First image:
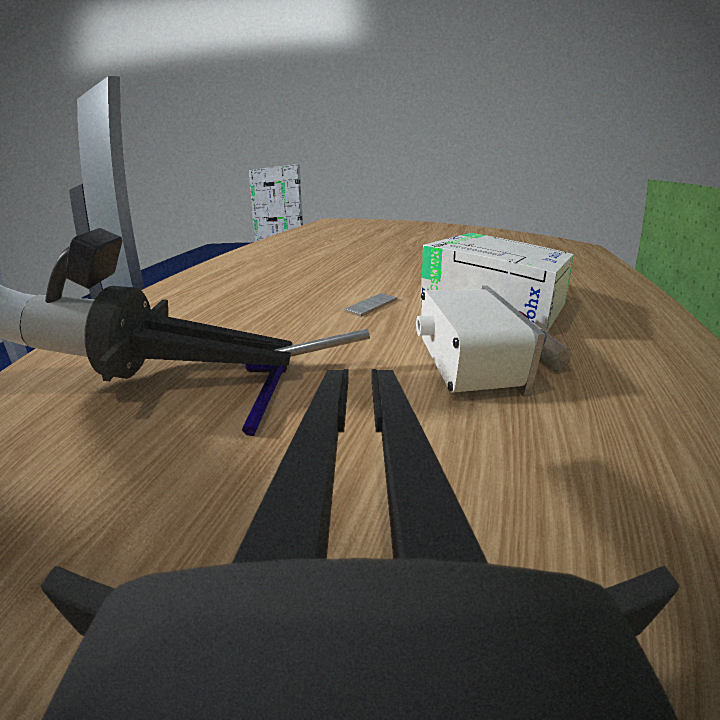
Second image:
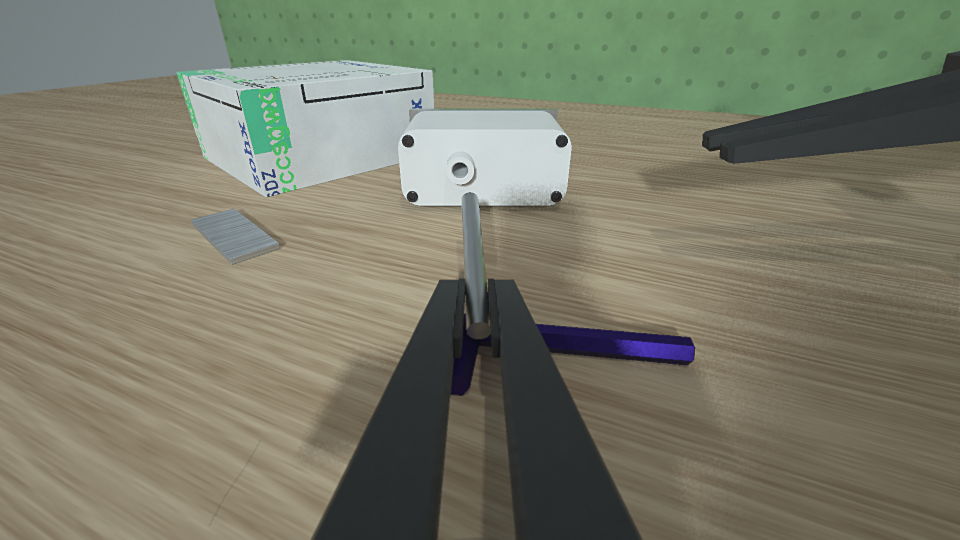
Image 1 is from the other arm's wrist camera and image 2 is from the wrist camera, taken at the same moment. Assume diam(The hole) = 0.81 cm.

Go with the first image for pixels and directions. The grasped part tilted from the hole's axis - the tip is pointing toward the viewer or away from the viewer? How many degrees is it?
1° toward

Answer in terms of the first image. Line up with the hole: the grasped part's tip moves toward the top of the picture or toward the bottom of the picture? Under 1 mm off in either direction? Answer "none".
Up

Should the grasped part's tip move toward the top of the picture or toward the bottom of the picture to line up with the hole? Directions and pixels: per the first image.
Up

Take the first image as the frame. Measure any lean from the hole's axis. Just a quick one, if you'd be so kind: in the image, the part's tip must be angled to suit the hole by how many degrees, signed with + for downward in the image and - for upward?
+9°

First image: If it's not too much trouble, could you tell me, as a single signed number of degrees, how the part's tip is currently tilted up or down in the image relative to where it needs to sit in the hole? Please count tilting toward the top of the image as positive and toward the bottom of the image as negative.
+9°

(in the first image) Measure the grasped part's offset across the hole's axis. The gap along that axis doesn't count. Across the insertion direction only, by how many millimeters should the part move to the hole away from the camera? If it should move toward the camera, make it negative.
+4 mm

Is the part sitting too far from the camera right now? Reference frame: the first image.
No
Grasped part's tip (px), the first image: [368, 333]
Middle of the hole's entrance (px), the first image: [418, 325]
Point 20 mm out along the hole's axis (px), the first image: [390, 327]
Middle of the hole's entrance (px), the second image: [460, 170]
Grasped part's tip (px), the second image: [469, 199]
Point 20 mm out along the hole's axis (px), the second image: [458, 184]
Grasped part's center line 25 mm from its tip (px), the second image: [472, 232]
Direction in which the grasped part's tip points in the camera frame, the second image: [-0.05, -0.63, 0.77]
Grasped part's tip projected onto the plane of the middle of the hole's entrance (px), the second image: [470, 173]
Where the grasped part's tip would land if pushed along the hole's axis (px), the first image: [420, 331]

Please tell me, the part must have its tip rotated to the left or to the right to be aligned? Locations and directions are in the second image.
To the right.

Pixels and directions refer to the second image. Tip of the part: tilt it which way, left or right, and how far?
4° to the right
